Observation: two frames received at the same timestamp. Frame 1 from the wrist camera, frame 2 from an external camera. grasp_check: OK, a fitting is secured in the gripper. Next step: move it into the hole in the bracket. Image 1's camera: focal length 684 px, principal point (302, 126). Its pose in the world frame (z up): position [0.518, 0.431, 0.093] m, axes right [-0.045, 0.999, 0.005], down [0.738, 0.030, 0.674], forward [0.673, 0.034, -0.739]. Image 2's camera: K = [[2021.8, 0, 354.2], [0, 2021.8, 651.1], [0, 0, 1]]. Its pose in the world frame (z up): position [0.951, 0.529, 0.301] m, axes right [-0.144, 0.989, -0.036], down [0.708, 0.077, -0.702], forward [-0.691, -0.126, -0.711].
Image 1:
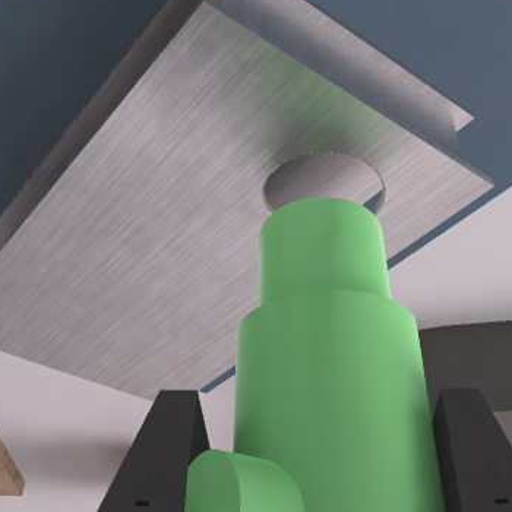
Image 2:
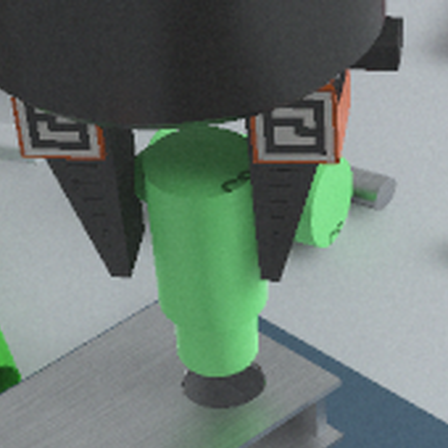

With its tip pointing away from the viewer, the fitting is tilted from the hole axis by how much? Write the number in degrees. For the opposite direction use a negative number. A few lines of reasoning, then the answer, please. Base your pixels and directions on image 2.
Tip at (218, 350)
50 mm back along its center line: (201, 167)
If it were straight, that would be at (197, 153)
The difference has a component of 13.1 px toward the viewer
At about 2.63 px/mm, that's 13.1 / 2.63 = 5.0 mm
Its tail end leans asin(5.0 / 50) = 6° that way, so its tip points away from the viewer
So: 6
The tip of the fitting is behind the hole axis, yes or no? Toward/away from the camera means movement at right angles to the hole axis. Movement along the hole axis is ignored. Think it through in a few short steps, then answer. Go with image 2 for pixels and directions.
Image 2: tip at (218, 350), hole at (223, 381)
Image 1: tip at (320, 231), hole at (323, 196)
Let g be the gap along the axis, d the offset away from image 2's camera, and s the offset to the right in image 2
s ≈ -0.5 mm
In image 2 it looks 6.9 mm out along the axis: 0.79 g + 0.61 d = 6.9
In image 1 it looks 5.2 mm out along the axis: 0.75 g - 0.66 d - 0.11 s = 5.2
Solving: g = 7.9 mm, d = 1.1 mm
So: Yes
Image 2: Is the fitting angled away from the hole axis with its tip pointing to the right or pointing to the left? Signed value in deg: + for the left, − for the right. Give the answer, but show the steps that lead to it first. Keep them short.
Tip at (218, 350)
50 mm back along its center line: (201, 167)
If it were straight, that would be at (197, 153)
The difference has a component of 2.2 px to the right
At about 4.9 px/mm, that's 2.2 / 4.9 = 0.4 mm
Its tail end leans asin(0.4 / 50) = 0° that way
So: 0
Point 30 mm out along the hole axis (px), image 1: (330, 377)
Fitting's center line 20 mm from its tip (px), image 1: (328, 364)
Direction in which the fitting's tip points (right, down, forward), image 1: [-0.03, -0.74, 0.67]
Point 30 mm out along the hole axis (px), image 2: (212, 270)
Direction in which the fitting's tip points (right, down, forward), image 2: [0.02, 0.63, 0.78]
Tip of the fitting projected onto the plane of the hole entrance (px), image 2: (221, 378)
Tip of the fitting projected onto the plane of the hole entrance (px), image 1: (318, 191)
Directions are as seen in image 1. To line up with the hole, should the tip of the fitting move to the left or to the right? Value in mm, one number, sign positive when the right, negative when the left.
0.7
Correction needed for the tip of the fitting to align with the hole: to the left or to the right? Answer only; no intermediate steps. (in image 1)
Right
